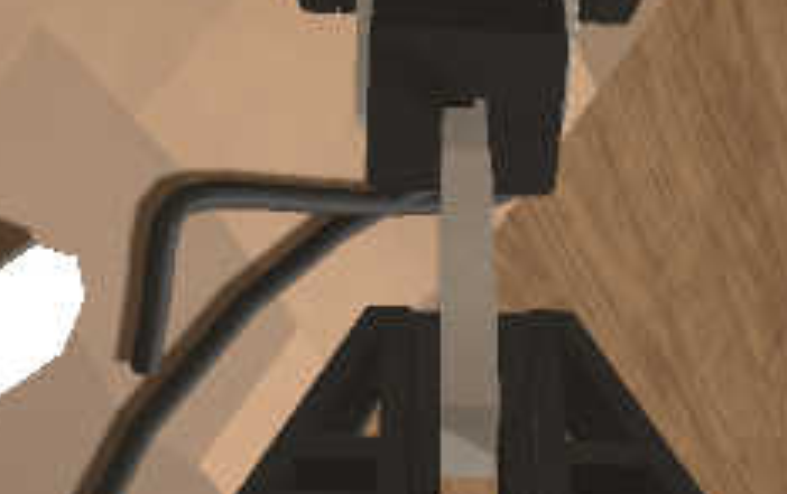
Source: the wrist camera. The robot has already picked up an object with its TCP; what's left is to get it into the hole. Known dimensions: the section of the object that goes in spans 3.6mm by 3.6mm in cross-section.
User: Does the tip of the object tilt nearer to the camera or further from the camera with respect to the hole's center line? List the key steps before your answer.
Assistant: If it were straight, the object would be seen about 34° from end-on
It's seen about 37° from end-on
Its back end leans 37 - 34 = 3° further from the camera, so its tip points nearer to the camera
=> nearer
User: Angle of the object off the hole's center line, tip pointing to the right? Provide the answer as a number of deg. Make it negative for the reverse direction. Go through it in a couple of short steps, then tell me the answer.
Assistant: Tip at [464, 115]
30 mm back along its center line: [467, 367]
If it were straight, that would be at [464, 349]
The difference has a component of 2.8 px to the right
At about 14.03 px/mm, that's 2.8 / 14.03 = 0.2 mm
Its back end leans asin(0.2 / 30) = 0° that way
=> 0
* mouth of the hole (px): [464, 113]
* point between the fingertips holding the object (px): [468, 342]
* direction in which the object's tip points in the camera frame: [0.02, -0.56, 0.83]
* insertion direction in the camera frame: [0.03, -0.51, 0.86]
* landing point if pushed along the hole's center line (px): [464, 113]
